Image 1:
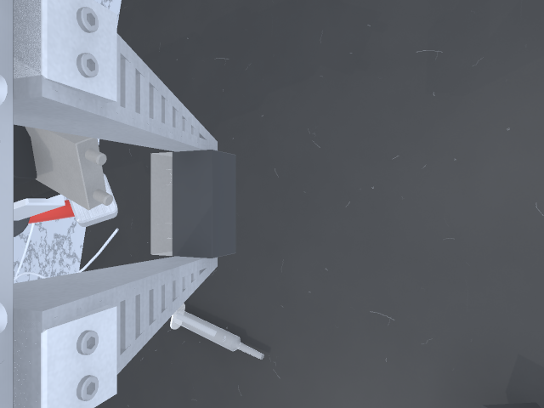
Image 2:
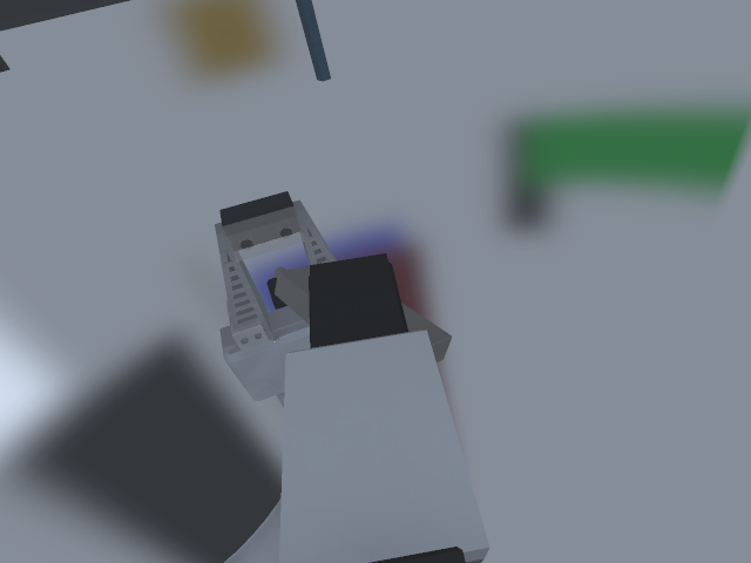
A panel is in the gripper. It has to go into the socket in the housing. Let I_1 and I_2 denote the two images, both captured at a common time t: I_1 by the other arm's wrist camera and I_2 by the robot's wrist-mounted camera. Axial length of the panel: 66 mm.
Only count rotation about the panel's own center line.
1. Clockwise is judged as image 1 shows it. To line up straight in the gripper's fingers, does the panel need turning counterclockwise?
no
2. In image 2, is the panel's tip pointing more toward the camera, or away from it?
away
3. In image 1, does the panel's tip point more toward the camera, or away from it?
toward
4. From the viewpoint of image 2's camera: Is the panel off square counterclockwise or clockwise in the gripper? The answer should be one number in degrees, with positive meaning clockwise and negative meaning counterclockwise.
30
